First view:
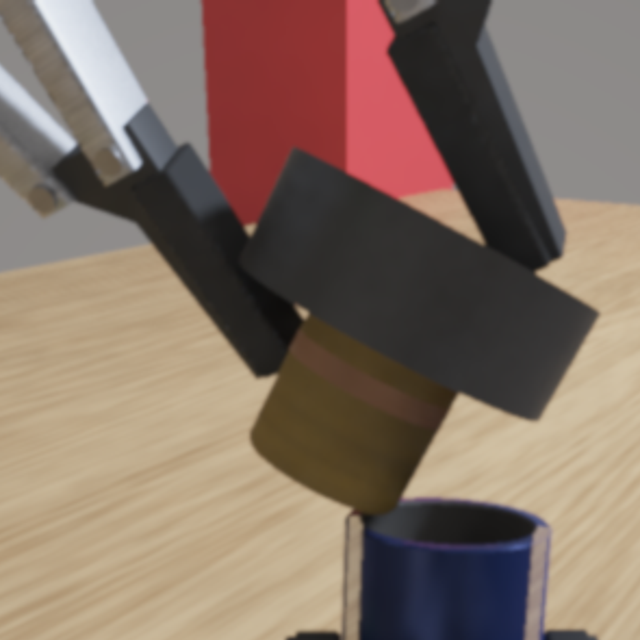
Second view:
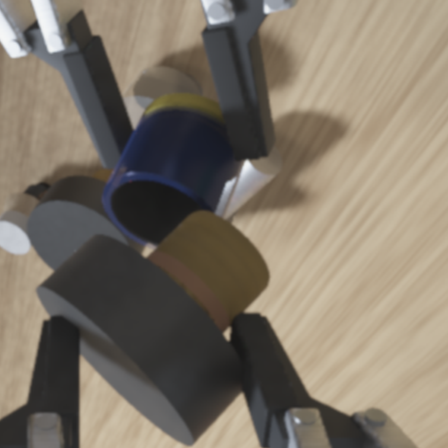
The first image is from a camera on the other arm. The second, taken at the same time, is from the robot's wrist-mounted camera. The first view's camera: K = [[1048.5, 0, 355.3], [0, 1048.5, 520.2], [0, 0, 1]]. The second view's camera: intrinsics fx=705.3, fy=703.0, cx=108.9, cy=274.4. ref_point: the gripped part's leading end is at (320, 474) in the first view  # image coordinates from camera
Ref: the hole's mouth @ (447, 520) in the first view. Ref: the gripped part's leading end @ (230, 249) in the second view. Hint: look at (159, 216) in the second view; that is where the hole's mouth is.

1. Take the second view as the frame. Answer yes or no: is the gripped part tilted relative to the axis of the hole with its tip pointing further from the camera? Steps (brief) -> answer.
If it were straight, the gripped part would be seen about 55° from end-on
It's seen about 68° from end-on
Its tail end leans 68 - 55 = 13° further from the camera, so its tip points nearer to the camera
Answer: no

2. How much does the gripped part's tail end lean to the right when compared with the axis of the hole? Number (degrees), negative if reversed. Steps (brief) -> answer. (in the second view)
Tip at (230, 249)
30 mm back along its center line: (156, 322)
If it were straight, that would be at (198, 338)
The difference has a component of 43.4 px to the left
At about 3.81 px/mm, that's 43.4 / 3.81 = 11.4 mm
Its tail end leans asin(11.4 / 30) = 22° that way, so its tip points to the right
Answer: -22

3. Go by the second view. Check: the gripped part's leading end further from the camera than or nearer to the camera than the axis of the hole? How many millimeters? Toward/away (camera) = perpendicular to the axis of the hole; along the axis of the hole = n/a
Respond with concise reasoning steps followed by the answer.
The second view: tip at (230, 249), hole at (159, 216)
The first view: tip at (320, 474), hole at (447, 520)
Let g be the gap along the axis, d the offset away from the second view's camera, and s the offset to the right in the second view
s ≈ 22.4 mm
In the second view it looks 0.4 mm out along the axis: 0.81 g + 0.58 d - 0.04 s = 0.4
In the first view it looks 7.0 mm out along the axis: 0.97 g + 0.23 d + 0.11 s = 7.0
Solving: g = 6.2 mm, d = -6.4 mm
Answer: nearer, 6.4 mm
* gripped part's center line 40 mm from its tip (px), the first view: (427, 270)
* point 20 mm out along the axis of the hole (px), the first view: (454, 407)
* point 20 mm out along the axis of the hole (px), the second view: (135, 269)
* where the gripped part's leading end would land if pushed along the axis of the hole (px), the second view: (236, 232)
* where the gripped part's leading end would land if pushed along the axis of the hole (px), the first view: (320, 508)

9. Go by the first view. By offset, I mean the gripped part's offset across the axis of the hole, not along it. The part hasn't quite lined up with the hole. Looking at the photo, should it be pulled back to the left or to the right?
It should be pulled back to the right.

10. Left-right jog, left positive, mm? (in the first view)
-22.7 mm
